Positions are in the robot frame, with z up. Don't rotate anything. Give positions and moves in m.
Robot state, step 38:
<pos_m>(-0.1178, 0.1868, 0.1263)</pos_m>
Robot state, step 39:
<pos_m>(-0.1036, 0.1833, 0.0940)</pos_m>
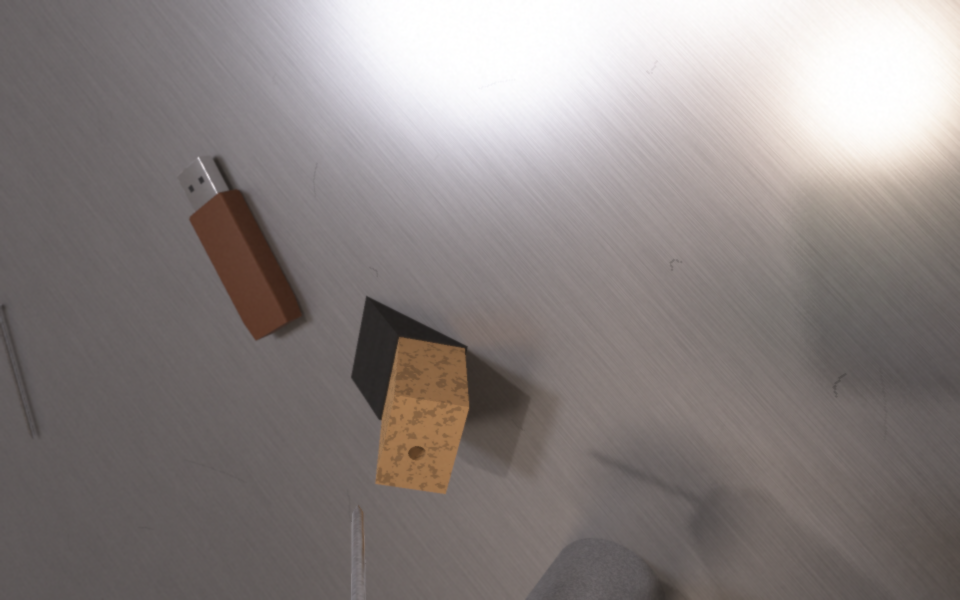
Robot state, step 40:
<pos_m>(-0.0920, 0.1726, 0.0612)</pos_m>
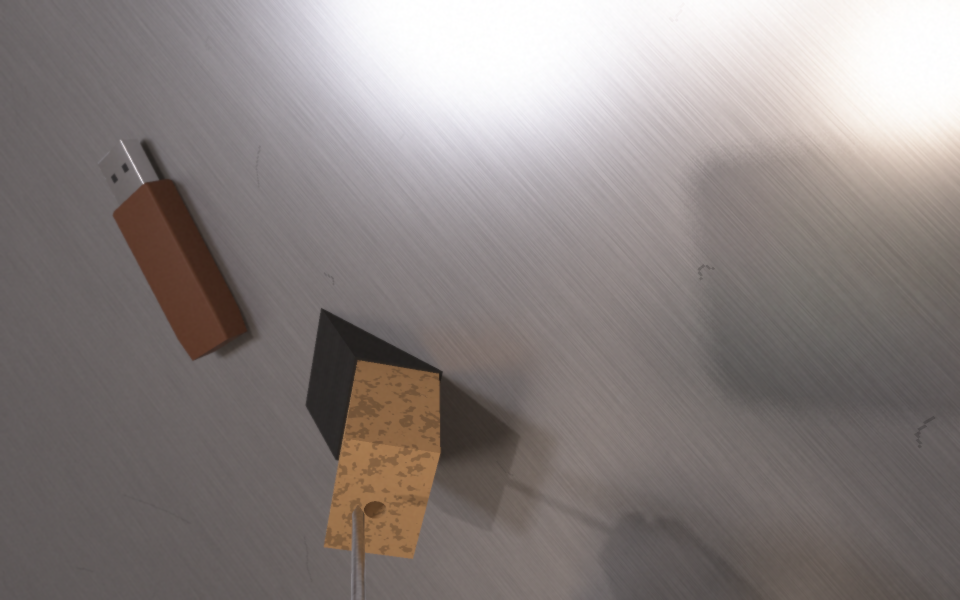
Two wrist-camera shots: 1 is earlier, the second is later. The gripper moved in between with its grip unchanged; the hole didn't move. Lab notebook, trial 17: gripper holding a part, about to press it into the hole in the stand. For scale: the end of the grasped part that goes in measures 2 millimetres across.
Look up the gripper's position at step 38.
(-0.1178, 0.1868, 0.1263)

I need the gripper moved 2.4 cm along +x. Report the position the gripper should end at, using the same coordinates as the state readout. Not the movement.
(-0.0680, 0.1726, 0.0612)
